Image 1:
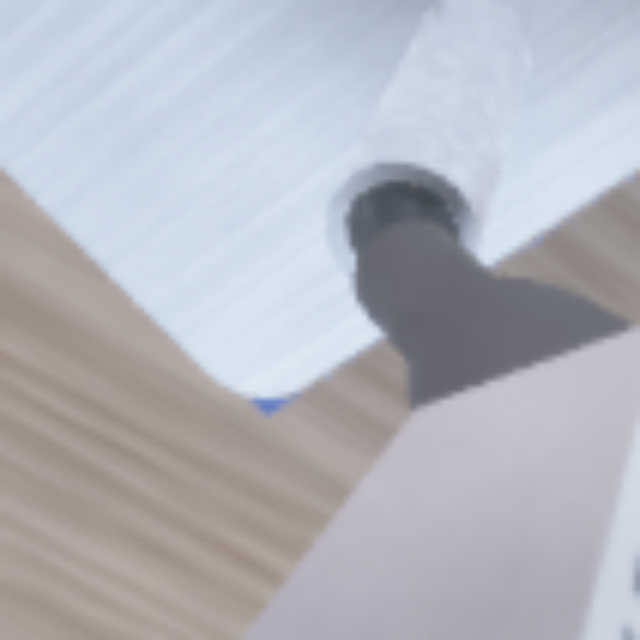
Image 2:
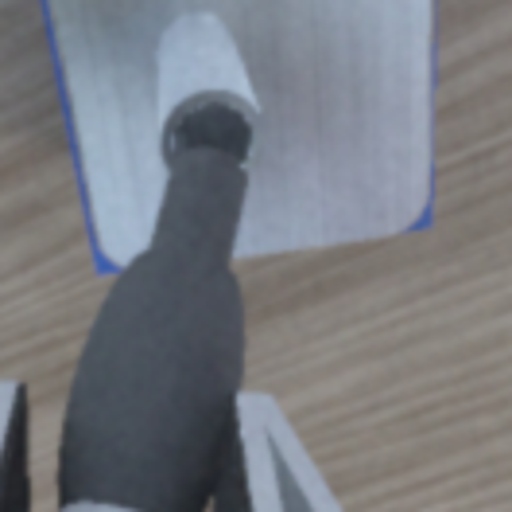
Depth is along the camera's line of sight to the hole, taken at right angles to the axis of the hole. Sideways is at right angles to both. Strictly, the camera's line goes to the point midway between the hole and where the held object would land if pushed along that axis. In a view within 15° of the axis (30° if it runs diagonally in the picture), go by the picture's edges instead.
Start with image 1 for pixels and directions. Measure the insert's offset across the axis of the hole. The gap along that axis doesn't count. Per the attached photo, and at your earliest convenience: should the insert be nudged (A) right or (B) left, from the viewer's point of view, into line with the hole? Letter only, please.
B
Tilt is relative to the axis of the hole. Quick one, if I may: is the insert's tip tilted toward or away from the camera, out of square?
Away
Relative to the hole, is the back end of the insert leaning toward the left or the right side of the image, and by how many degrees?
Toward the right side, 28 degrees
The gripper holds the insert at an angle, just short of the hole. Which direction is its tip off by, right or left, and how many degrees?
Left, 28 degrees
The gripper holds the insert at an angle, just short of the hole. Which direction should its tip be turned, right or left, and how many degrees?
Right, 28 degrees
